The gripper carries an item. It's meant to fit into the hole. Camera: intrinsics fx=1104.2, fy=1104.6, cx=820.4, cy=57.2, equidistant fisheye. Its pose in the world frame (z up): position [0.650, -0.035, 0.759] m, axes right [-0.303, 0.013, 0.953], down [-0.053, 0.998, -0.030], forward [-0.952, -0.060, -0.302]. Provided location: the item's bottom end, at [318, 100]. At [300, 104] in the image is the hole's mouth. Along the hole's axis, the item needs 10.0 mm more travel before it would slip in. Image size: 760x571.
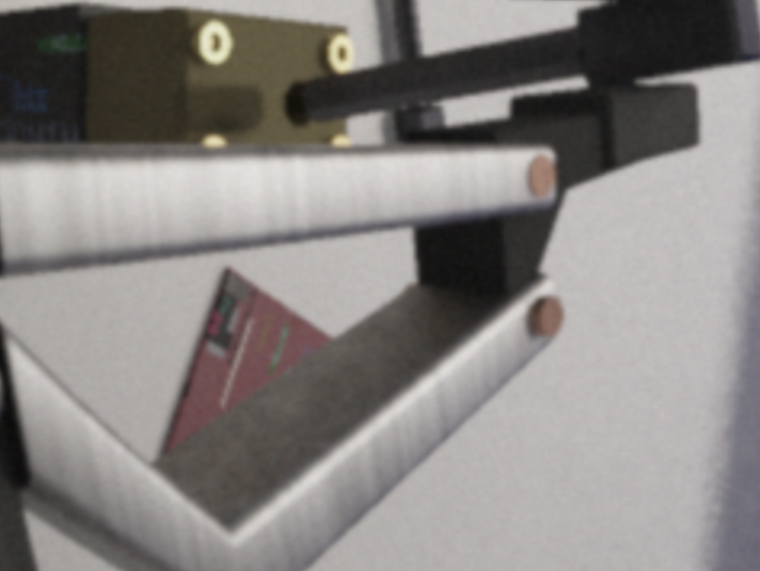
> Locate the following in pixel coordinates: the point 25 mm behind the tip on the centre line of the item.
[438, 77]
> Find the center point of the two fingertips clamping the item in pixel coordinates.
[649, 40]
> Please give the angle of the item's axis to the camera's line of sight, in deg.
49
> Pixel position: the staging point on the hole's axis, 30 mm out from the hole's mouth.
[433, 102]
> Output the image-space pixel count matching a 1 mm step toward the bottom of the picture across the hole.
5.8
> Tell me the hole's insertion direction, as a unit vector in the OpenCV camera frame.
[-0.95, 0.03, 0.30]
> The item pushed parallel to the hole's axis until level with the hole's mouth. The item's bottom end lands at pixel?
[277, 100]
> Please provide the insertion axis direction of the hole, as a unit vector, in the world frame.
[0.00, 0.00, -1.00]
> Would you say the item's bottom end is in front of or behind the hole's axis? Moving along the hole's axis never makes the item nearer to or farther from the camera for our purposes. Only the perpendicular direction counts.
in front
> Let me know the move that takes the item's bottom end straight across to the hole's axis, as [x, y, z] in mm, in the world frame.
[-5.8, 0.4, 0.0]
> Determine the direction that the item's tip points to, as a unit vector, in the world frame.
[0.03, 0.13, -0.99]
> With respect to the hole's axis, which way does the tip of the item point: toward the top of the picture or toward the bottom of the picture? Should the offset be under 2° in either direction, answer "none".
down
